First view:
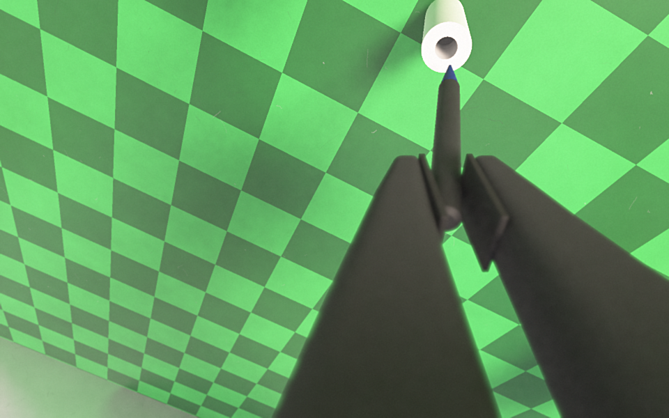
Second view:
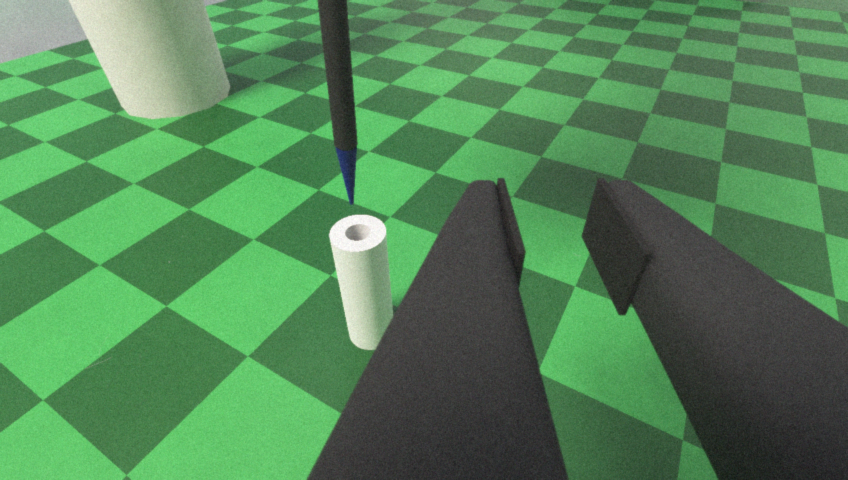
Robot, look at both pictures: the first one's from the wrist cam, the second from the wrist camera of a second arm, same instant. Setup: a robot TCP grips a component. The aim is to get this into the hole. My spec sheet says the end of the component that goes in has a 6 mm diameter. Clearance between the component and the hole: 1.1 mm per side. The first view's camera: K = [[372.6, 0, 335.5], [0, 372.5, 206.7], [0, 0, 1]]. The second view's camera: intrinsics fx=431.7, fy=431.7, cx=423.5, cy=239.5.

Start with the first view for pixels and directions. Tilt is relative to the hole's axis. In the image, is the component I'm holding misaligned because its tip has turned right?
Yes

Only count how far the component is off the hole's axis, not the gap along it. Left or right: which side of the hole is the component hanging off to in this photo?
right

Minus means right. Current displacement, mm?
-0.9 mm

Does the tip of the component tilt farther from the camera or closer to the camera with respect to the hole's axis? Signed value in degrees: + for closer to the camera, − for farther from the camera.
+1

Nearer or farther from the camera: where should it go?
nearer

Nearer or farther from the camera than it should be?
farther

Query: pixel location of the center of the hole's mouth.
[446, 48]

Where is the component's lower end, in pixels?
[449, 65]

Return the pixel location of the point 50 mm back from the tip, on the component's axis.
[447, 135]

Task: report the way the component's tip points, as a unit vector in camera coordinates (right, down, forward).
[0.24, -0.63, 0.74]

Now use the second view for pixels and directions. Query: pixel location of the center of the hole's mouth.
[357, 232]

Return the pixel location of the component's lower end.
[351, 203]

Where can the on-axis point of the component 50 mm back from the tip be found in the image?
[334, 26]

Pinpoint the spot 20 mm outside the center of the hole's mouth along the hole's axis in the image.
[350, 178]

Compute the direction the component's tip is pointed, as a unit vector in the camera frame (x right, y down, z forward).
[-0.03, 0.76, 0.65]

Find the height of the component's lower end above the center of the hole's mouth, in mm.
8.3 mm

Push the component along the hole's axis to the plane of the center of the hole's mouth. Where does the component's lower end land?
[354, 224]

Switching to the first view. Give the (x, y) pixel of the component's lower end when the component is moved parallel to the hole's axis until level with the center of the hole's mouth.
[449, 58]

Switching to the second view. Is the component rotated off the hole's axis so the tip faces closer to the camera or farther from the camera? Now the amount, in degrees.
closer, 1 deg
